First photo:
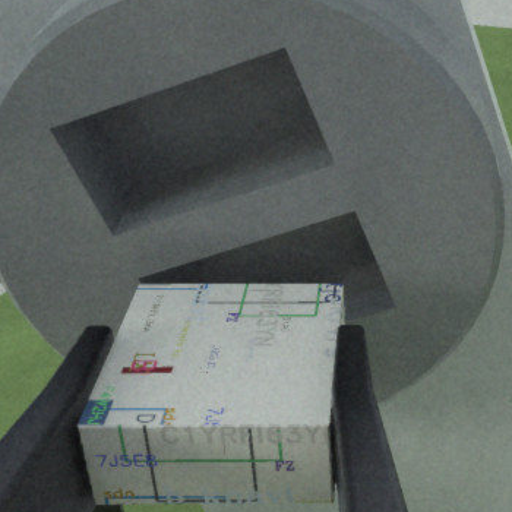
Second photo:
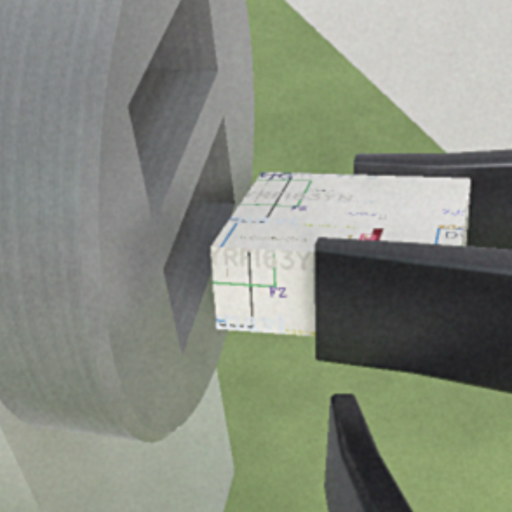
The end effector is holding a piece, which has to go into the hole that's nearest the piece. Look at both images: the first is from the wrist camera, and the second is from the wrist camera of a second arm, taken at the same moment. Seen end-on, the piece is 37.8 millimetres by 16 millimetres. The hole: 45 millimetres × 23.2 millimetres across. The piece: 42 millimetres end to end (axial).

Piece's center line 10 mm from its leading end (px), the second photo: (290, 248)
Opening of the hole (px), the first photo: (268, 293)
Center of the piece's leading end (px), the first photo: (245, 319)
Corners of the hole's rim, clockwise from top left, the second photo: (223, 114), (235, 203), (182, 356), (163, 269)
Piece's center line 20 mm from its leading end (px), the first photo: (229, 382)
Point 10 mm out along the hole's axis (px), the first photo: (263, 322)
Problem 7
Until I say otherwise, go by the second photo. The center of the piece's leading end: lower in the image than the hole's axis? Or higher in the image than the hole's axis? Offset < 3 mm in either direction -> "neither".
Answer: neither
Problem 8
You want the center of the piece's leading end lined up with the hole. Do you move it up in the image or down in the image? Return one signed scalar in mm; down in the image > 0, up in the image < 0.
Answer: -2
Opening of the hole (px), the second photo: (203, 232)
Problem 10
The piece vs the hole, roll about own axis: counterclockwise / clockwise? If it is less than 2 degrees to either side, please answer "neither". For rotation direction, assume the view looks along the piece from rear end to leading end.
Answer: Clockwise
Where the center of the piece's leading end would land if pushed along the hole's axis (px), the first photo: (250, 295)
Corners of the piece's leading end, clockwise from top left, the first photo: (139, 283), (343, 282), (346, 353), (151, 354)
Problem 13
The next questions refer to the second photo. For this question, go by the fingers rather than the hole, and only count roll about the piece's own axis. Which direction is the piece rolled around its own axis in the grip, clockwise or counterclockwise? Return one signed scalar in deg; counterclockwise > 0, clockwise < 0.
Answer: 0
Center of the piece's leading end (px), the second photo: (239, 245)
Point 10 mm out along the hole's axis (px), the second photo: (252, 236)
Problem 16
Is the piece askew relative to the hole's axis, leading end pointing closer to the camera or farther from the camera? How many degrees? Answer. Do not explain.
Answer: 1 degree farther
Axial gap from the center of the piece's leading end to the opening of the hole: 8 mm
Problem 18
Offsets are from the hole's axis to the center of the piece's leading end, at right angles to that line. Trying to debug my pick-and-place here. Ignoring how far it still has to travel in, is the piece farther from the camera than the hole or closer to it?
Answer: Closer
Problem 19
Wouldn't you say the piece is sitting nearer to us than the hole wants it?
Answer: Yes
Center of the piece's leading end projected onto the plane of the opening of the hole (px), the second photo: (198, 242)
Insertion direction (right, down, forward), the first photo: [-0.01, -0.55, 0.83]
